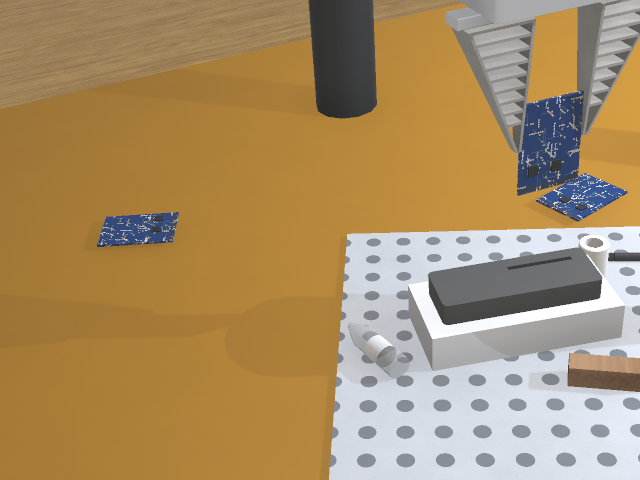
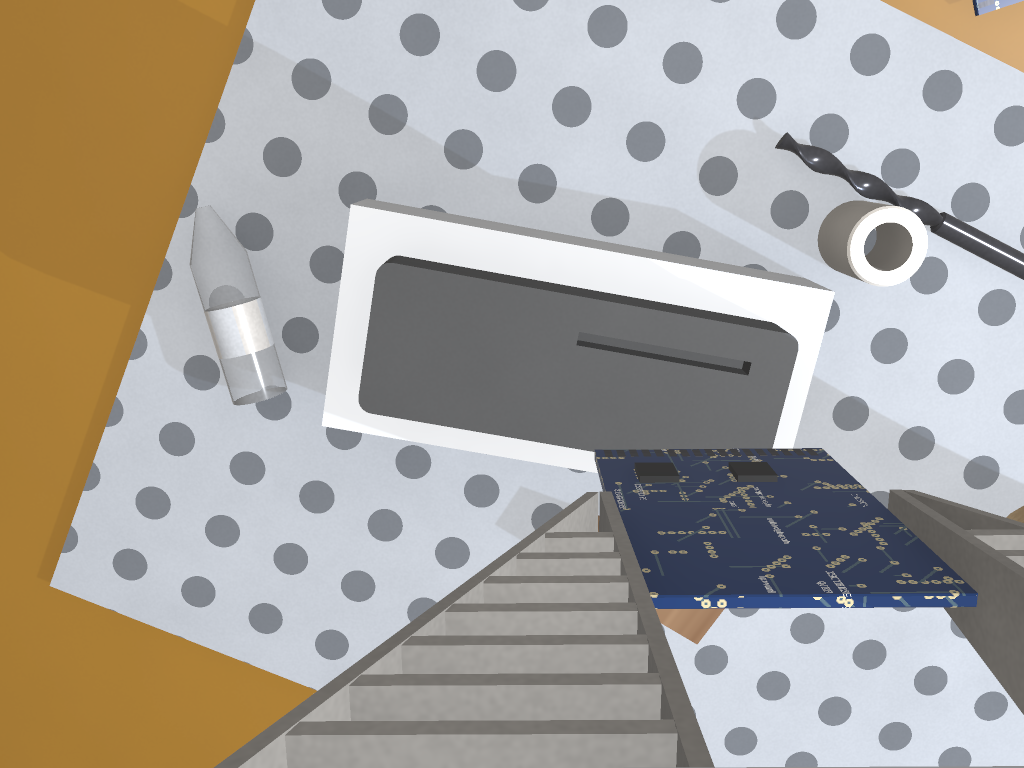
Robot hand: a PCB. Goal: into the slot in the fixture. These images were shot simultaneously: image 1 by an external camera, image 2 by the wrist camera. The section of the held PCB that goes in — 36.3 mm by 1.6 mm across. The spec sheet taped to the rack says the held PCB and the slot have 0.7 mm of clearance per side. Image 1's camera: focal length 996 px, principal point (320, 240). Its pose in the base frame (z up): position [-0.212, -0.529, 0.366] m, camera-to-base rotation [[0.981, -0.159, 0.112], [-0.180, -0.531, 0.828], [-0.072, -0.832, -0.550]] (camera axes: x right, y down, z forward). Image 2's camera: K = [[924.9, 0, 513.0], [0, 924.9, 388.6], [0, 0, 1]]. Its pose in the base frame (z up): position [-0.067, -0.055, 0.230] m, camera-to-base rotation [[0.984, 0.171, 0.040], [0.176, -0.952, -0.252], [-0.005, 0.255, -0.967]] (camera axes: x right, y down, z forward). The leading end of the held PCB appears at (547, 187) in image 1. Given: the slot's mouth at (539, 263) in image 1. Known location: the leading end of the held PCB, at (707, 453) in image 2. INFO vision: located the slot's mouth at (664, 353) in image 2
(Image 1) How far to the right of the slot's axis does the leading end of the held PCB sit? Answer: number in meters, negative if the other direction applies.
0.0018

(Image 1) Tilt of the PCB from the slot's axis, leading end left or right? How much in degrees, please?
1° right

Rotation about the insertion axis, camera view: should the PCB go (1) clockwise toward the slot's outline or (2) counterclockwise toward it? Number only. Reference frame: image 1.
1

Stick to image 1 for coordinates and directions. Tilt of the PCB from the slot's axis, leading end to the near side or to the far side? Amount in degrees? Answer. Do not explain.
1° to the near side

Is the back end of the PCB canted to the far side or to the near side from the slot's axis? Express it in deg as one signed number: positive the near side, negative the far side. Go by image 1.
-1

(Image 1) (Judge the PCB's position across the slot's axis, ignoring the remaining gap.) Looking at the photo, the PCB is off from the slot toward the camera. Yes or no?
Yes

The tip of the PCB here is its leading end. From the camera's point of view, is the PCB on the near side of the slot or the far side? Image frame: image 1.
The near side.
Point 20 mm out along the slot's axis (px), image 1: (541, 233)
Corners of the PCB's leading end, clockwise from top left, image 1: (516, 194), (576, 178), (577, 179), (518, 196)
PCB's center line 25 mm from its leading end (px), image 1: (549, 145)
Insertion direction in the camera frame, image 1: [0.07, 0.83, 0.55]
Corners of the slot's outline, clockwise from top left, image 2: (579, 331), (751, 362), (748, 375), (576, 345)
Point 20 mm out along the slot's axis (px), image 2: (679, 376)
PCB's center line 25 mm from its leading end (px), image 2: (745, 509)
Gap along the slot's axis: 0.0524 m
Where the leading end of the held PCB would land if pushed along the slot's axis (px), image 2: (659, 374)
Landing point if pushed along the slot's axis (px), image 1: (542, 267)
